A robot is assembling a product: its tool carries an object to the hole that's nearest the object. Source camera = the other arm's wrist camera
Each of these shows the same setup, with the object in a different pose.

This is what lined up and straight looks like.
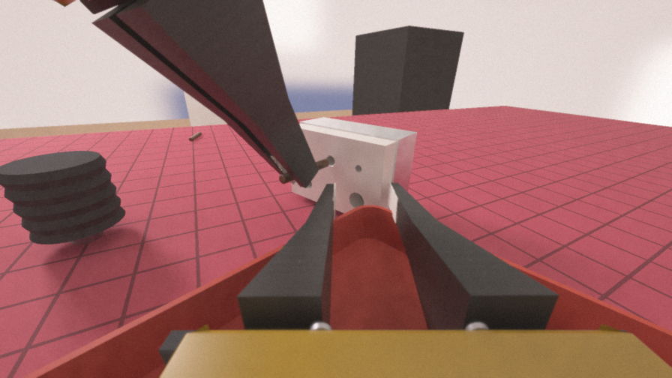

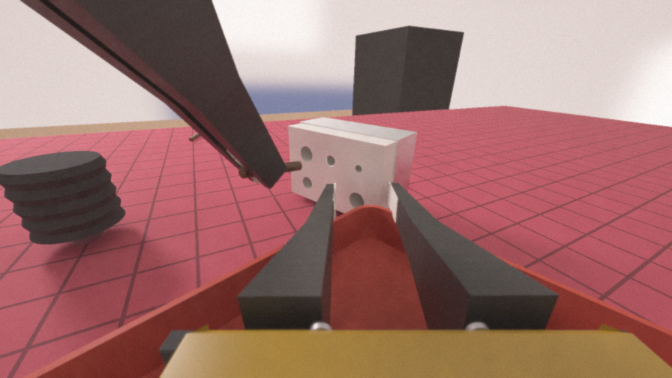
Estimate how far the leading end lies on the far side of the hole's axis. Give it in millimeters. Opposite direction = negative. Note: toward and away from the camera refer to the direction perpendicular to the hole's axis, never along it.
-2

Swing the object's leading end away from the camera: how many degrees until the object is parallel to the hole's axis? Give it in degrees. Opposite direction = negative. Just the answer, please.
-5

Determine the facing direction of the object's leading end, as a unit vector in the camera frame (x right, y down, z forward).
[0.60, -0.16, 0.79]

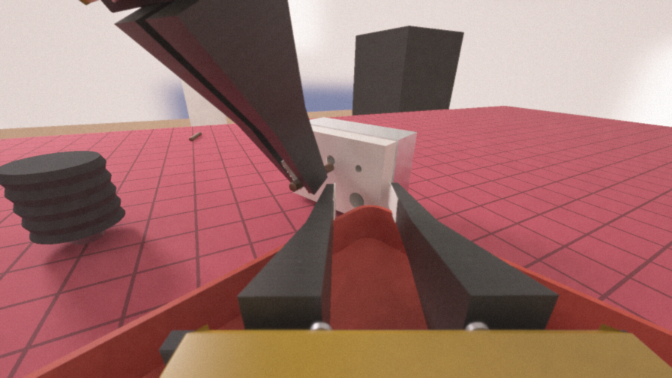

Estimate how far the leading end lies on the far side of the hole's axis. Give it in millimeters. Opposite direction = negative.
-1

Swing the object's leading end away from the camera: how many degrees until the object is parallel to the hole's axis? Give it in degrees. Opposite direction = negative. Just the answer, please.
-3

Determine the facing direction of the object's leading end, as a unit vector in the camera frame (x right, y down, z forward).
[0.55, -0.37, 0.75]

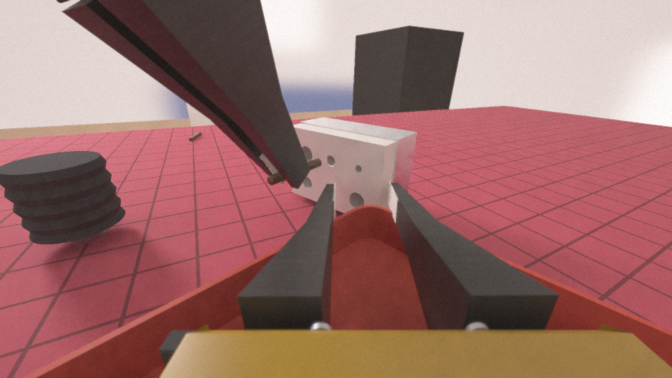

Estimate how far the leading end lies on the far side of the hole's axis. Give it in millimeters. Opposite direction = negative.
0

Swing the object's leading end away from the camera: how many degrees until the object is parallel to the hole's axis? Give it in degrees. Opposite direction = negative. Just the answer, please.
3

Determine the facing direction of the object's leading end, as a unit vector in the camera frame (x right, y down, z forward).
[0.66, -0.34, 0.67]
